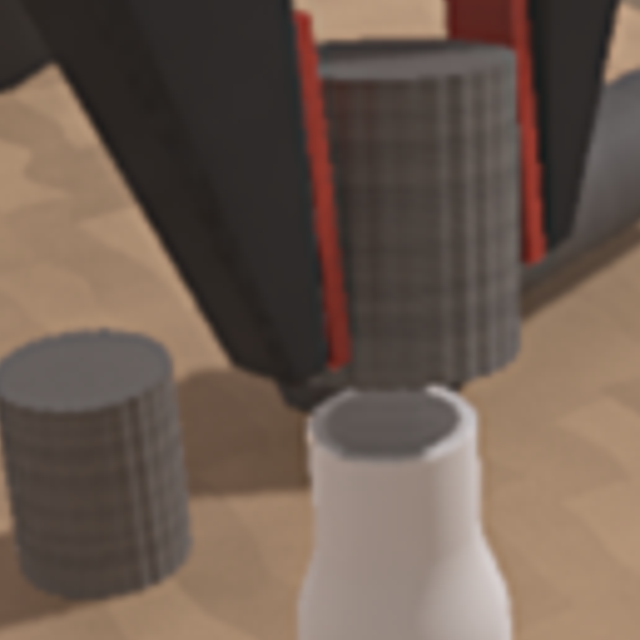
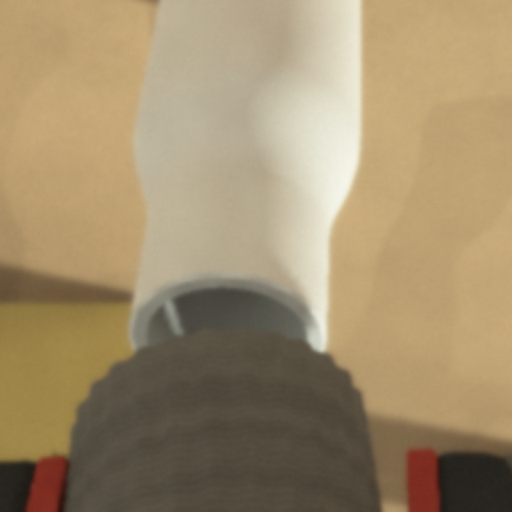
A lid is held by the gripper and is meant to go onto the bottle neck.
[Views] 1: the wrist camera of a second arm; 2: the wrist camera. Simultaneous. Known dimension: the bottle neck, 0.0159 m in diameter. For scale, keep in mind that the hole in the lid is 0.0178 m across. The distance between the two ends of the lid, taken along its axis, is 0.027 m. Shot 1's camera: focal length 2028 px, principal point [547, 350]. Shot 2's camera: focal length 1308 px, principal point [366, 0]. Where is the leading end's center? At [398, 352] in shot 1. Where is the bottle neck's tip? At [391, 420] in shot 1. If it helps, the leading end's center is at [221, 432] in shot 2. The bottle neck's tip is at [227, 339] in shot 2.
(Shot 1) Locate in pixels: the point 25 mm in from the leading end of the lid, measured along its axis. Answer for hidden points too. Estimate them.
[389, 83]
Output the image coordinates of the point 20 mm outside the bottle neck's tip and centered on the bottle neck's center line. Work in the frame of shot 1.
[380, 226]
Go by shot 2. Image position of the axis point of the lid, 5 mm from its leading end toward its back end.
[223, 487]
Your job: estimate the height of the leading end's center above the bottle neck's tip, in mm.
8 mm
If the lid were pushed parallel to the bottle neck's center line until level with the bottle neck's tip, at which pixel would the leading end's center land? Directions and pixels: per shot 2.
[229, 350]
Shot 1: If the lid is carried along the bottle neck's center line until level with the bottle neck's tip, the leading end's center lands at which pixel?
[402, 424]
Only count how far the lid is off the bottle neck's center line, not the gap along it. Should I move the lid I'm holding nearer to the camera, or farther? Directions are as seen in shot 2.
I should move it nearer.
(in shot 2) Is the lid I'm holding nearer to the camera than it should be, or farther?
It's farther than it should be.
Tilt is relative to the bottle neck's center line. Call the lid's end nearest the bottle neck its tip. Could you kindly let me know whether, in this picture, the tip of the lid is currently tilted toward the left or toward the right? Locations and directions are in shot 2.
The tip is tilted toward the left.
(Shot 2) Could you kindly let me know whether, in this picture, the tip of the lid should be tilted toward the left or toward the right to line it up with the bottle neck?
The tip should be tilted toward the right.
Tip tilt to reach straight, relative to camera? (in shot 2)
7° toward the camera.
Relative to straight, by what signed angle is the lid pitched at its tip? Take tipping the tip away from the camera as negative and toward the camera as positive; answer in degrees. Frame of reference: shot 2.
-7°
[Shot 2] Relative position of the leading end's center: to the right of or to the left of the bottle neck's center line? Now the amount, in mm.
0 mm
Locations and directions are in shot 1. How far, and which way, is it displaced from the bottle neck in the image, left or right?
1 mm right
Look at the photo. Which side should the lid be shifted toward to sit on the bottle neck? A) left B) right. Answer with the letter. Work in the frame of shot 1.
A
